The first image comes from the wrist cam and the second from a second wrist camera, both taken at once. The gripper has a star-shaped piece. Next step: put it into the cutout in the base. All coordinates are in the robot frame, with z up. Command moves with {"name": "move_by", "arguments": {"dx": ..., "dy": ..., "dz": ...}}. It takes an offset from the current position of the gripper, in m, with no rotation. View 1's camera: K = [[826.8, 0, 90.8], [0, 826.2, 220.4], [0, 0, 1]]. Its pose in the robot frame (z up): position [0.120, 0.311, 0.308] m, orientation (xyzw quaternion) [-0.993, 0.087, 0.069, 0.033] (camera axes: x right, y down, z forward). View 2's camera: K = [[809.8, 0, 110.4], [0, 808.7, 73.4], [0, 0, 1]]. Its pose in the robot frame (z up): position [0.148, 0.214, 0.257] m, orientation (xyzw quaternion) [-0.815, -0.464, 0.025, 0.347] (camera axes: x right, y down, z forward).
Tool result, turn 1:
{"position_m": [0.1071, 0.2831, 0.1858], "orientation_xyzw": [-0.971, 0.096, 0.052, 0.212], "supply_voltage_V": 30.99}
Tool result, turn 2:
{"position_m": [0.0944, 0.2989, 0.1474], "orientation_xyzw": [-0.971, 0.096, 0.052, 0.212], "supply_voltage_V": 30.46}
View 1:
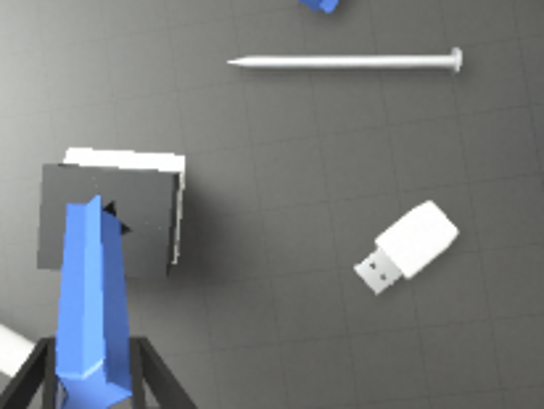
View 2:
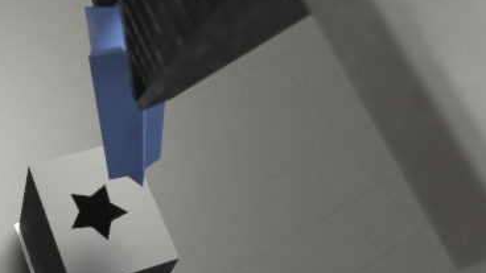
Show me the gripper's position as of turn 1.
[0.1071, 0.2831, 0.1858]
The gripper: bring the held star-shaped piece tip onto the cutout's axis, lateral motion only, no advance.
{"name": "move_by", "arguments": {"dx": -0.0018, "dy": -0.0051, "dz": -0.0007}}
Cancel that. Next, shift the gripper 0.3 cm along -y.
{"name": "move_by", "arguments": {"dx": 0.0000, "dy": -0.0030, "dz": 0.0000}}
